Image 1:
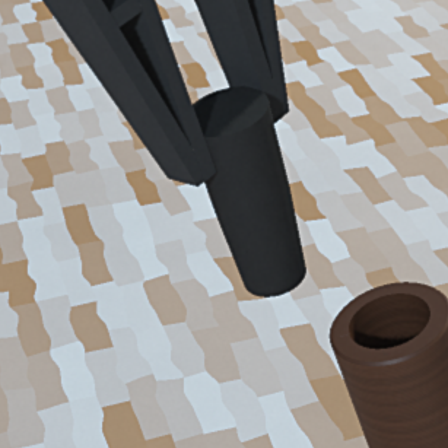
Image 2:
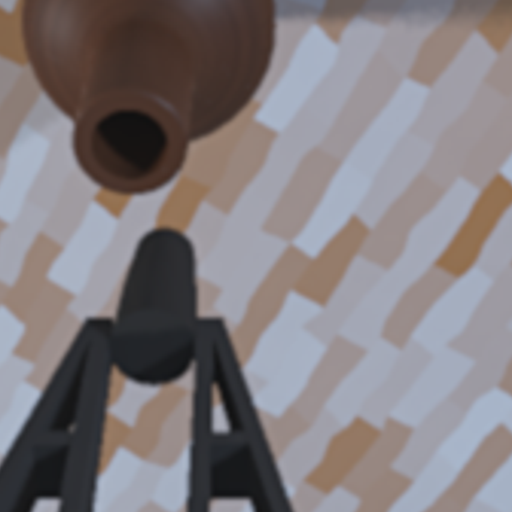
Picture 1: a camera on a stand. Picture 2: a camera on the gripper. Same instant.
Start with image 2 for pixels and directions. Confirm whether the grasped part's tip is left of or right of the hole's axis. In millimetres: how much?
7.7 mm right
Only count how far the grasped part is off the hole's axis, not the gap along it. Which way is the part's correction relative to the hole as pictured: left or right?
Left
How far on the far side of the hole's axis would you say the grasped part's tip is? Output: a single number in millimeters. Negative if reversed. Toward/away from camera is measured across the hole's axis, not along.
14.3
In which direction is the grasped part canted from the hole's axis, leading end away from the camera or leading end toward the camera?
away
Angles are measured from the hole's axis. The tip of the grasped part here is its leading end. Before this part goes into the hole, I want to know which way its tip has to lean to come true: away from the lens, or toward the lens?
Toward the lens
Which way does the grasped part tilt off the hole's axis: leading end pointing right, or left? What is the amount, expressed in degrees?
1° right
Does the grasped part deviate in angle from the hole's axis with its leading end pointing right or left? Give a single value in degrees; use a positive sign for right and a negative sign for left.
1
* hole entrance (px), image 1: (389, 320)
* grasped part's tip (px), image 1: (274, 275)
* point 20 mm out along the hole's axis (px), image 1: (351, 210)
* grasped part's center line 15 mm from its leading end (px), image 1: (251, 196)
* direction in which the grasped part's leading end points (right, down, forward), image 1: [0.24, 0.82, 0.51]
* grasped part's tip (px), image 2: (165, 255)
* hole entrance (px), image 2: (129, 144)
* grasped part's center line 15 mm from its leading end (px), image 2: (159, 298)
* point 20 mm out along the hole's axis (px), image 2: (119, 206)
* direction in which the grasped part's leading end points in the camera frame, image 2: [0.02, -0.45, 0.89]
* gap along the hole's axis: 8.0 mm
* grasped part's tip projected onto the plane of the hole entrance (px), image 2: (167, 230)
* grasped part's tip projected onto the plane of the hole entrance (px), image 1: (290, 316)
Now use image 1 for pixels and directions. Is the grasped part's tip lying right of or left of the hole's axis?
left
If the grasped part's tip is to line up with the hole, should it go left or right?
right
